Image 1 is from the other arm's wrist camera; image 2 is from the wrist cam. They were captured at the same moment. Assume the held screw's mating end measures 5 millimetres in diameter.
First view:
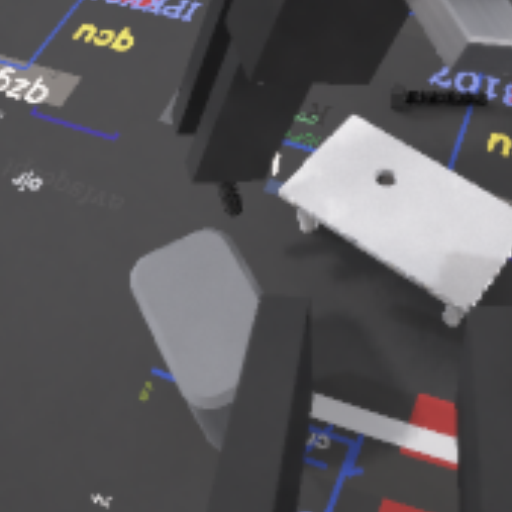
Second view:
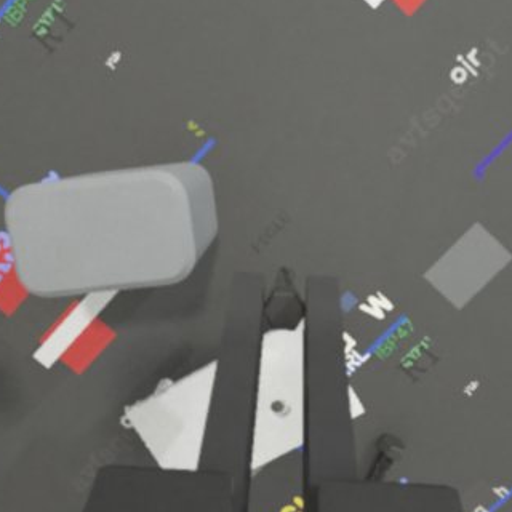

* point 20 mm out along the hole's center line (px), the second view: x=278, y=454
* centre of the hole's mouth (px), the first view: x=386, y=177
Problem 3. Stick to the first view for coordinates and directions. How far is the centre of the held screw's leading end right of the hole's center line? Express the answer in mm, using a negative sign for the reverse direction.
-41.2
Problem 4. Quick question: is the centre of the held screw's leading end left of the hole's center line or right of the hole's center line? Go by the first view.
left
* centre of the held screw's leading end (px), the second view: x=286, y=275
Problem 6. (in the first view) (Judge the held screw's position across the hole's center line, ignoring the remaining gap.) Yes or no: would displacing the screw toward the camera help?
No
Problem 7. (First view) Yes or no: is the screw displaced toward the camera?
Yes
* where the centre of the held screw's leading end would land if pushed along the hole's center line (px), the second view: x=285, y=267
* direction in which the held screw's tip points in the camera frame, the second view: [0.03, -0.09, 1.00]
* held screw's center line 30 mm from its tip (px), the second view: x=284, y=309
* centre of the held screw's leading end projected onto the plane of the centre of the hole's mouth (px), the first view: x=237, y=223
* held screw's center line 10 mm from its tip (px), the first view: x=227, y=188
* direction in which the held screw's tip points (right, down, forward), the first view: [0.01, 0.52, 0.85]
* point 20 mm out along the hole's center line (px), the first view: x=390, y=132
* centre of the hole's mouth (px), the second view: x=279, y=409
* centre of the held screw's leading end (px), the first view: x=234, y=208
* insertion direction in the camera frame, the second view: [0.01, -0.15, 0.99]
